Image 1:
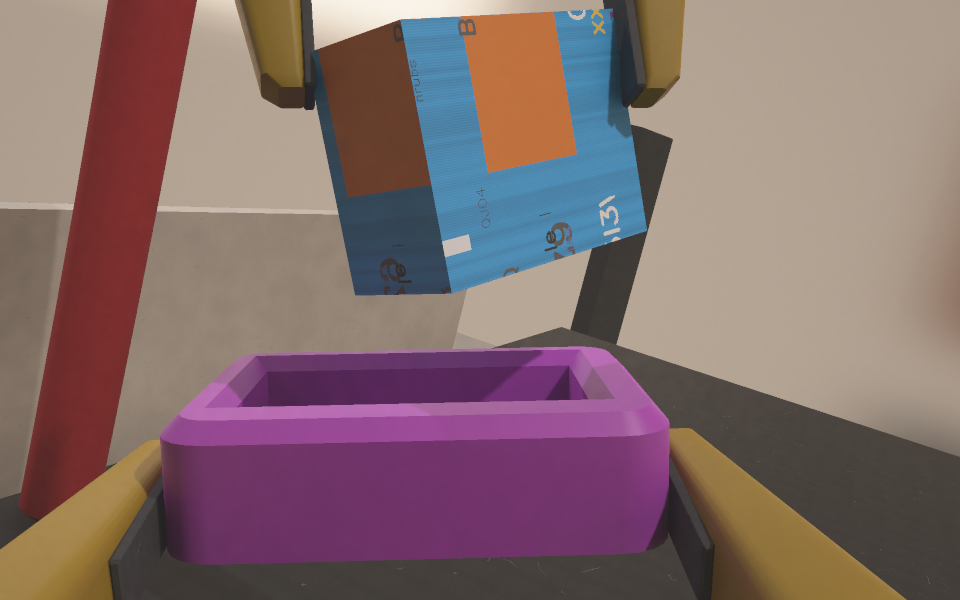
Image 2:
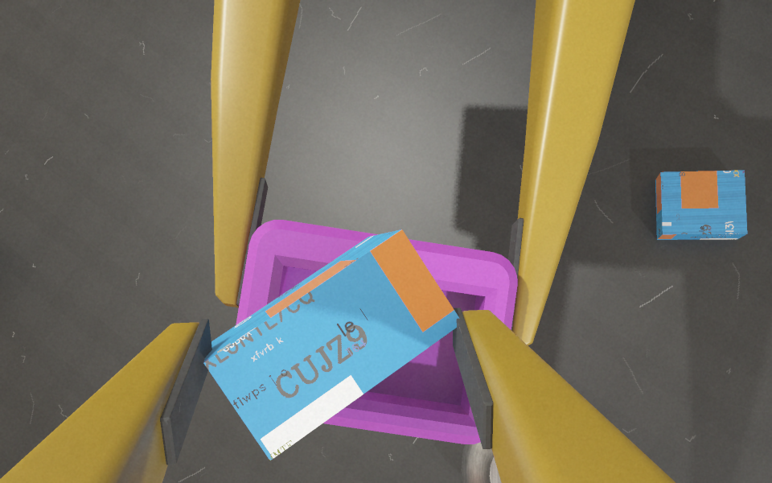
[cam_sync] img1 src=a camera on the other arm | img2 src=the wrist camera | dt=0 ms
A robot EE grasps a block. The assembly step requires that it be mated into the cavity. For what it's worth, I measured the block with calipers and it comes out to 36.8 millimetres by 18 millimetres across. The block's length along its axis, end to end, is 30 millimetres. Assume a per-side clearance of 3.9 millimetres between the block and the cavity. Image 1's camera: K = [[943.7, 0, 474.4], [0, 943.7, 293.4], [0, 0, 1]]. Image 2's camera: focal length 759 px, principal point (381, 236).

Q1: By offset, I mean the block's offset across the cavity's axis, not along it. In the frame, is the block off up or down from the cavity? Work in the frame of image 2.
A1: up
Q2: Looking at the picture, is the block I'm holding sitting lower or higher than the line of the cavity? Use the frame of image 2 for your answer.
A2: higher
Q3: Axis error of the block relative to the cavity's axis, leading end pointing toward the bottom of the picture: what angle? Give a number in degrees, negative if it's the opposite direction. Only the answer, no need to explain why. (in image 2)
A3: -1
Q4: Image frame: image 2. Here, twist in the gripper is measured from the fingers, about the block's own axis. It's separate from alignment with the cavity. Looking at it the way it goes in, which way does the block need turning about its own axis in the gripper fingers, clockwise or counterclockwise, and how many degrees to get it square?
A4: 31° clockwise
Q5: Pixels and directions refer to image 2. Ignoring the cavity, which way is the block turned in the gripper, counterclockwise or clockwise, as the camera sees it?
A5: It's turned counterclockwise in the gripper.
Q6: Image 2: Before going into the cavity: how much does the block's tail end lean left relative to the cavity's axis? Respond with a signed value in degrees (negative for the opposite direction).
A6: -9
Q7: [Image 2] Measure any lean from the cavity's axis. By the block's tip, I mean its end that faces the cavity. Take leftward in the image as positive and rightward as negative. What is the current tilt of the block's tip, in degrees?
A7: 9°
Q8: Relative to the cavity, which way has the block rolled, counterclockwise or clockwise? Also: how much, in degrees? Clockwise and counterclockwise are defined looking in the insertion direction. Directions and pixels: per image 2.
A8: counterclockwise, 42 deg
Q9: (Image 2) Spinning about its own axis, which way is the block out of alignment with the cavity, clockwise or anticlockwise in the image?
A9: It's out anticlockwise.
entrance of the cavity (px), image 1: (415, 375)
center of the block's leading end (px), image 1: (507, 261)
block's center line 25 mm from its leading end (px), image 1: (473, 68)
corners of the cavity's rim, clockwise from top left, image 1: (266, 358), (568, 352), (595, 395), (225, 403)
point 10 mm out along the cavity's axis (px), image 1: (413, 301)
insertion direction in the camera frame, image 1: [0.02, 0.99, 0.14]
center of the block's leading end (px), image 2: (316, 327)
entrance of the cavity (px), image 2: (376, 340)
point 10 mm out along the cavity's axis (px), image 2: (377, 344)
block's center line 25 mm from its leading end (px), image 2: (333, 339)
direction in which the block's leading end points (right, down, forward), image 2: [-0.20, 0.04, 0.98]
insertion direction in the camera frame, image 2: [-0.03, 0.06, 1.00]
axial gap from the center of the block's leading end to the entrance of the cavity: 15 mm
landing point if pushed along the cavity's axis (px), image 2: (319, 323)
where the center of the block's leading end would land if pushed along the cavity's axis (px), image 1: (509, 376)
